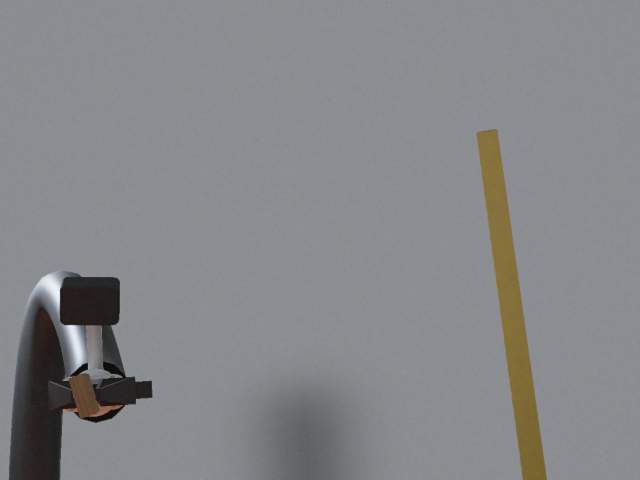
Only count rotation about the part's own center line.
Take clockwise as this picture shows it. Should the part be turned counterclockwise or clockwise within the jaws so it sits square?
Clockwise
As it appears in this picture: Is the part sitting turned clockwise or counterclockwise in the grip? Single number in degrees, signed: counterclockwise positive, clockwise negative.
15
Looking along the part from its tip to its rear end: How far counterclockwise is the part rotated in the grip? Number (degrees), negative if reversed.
15
